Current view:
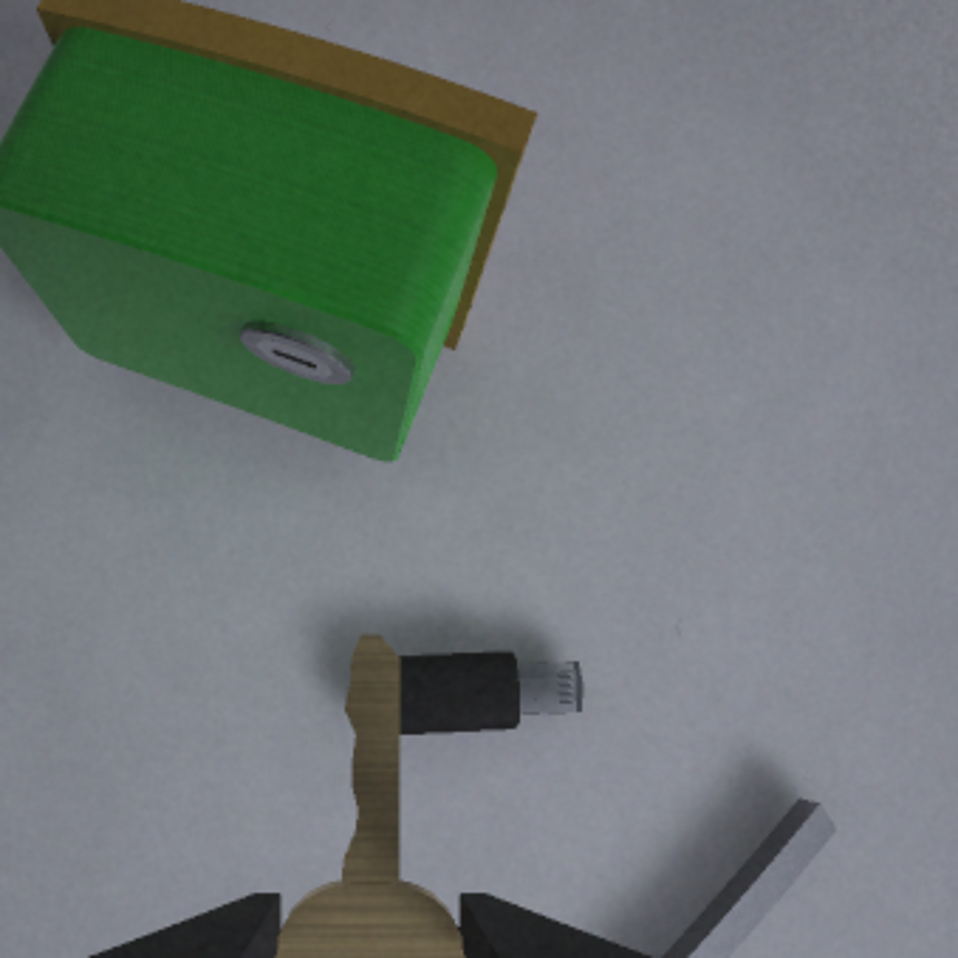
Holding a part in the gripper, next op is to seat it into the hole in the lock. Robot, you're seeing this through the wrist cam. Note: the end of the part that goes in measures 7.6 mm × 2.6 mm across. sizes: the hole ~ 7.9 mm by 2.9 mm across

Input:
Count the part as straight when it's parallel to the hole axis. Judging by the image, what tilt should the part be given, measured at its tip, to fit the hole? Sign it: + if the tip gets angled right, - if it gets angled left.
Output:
21°
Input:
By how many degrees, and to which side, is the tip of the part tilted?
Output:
21° to the left
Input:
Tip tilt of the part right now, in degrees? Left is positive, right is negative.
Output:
+21°
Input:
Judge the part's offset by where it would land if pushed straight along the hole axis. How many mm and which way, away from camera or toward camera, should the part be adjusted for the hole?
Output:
41.4 mm away from the camera.
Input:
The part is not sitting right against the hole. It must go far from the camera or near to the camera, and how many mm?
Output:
Far from the camera, by 41.4 mm.
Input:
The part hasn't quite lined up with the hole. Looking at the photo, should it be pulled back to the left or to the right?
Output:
It should be pulled back to the left.
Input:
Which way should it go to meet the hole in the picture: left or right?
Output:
Left
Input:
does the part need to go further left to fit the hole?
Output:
yes
